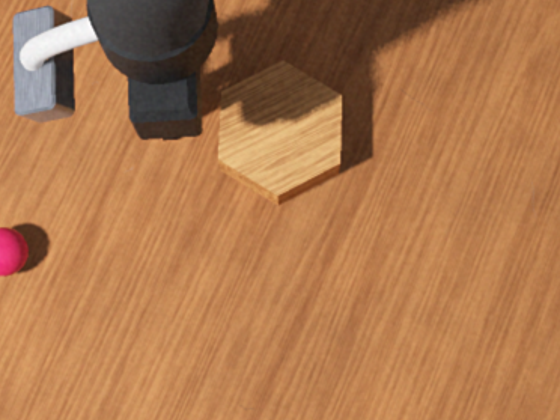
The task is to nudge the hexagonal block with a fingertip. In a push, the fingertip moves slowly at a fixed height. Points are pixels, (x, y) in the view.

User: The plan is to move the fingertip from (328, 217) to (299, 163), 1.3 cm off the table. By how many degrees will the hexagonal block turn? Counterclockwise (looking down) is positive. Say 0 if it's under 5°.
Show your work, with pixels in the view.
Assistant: In the view, it goes mostly up.
The center of mass is at (280, 133).
The push's line passes through the center of mass.
Pushing up, through the center of mass, slides it with almost no turn.
Answer: 0
